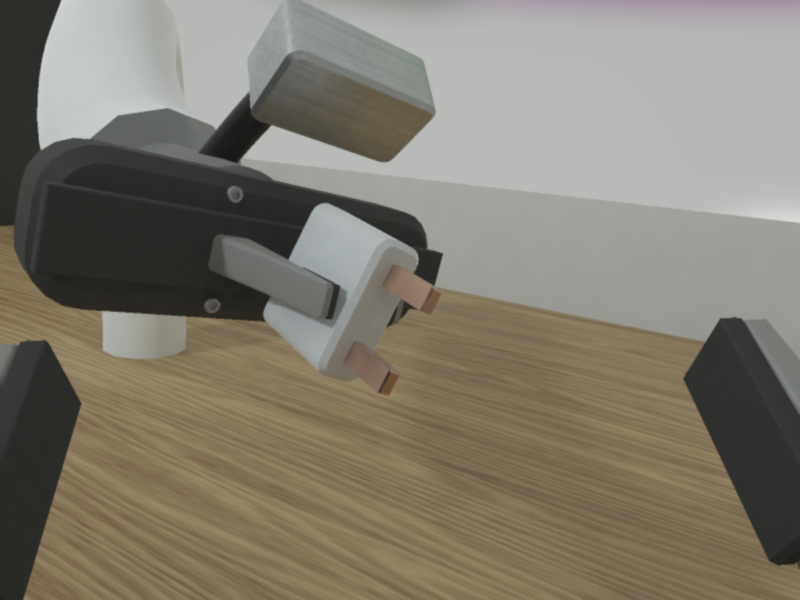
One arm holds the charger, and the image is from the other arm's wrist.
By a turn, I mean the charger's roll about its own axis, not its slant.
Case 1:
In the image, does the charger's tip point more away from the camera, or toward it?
toward

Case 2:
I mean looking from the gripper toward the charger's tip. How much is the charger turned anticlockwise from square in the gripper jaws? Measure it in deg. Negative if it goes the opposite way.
11.8

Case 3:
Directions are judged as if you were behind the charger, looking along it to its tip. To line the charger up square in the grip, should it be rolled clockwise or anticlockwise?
clockwise

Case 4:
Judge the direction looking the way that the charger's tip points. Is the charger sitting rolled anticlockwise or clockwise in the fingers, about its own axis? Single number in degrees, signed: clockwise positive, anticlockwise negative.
-11.8
